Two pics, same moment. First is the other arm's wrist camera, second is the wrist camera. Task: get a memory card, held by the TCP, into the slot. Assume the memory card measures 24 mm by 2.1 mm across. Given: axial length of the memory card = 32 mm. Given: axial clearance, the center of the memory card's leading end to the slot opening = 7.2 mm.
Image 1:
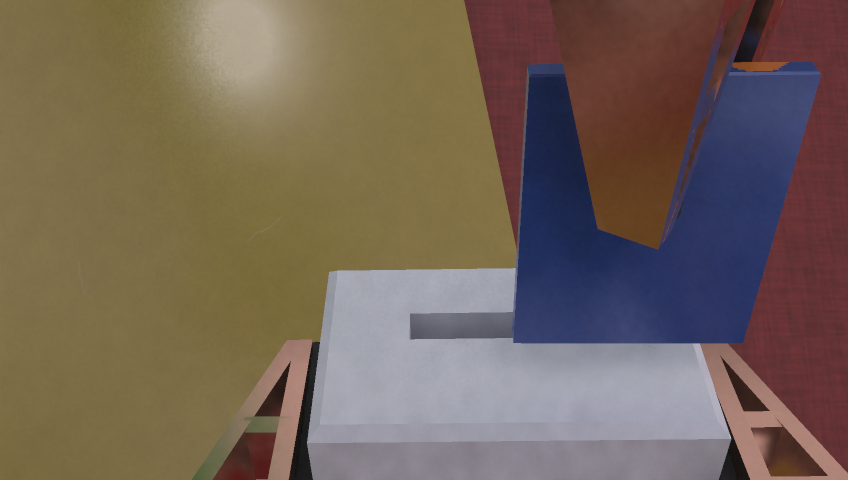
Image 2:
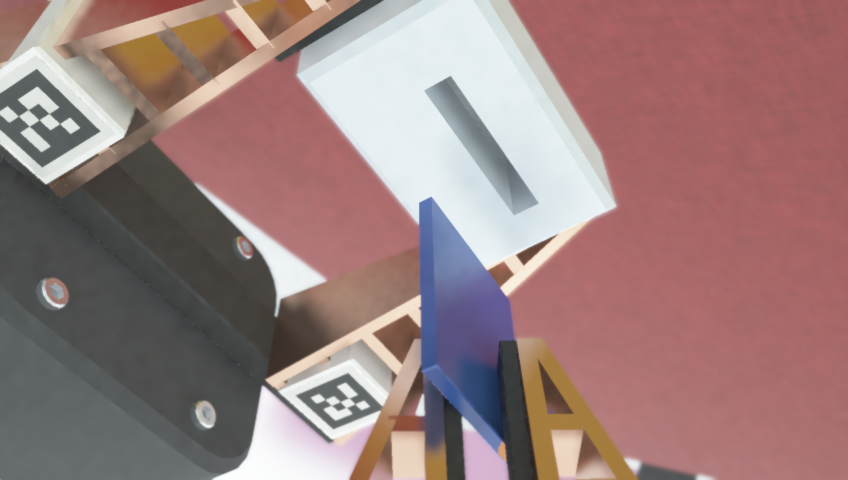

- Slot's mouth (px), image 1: [519, 324]
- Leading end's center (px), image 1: [625, 337]
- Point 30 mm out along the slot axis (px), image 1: [533, 107]
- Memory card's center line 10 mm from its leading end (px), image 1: [638, 266]
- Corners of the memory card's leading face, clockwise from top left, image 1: [512, 330], [737, 330], [742, 344], [513, 344]
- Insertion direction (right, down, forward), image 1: [0.02, 0.78, 0.63]
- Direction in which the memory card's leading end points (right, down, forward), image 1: [0.02, 0.78, 0.63]
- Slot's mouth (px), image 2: [484, 149]
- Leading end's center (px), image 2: [466, 252]
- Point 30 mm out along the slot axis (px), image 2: [500, 291]
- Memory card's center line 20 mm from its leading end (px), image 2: [474, 352]
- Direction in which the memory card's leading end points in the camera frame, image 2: [-0.01, -0.64, 0.77]
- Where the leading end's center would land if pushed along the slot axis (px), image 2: [464, 222]
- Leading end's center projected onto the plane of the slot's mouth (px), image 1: [617, 383]
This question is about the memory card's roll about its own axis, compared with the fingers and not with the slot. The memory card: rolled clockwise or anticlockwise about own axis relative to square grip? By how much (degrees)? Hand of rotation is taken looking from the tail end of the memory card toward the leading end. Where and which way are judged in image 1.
31° anticlockwise
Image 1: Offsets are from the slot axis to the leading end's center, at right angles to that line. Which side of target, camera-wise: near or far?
Near.
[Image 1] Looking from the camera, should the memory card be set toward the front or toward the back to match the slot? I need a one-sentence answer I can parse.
It should be set toward the back.
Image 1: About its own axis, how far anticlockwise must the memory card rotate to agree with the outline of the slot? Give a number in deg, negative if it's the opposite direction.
1
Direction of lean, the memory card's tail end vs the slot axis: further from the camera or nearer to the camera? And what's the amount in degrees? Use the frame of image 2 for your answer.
0°
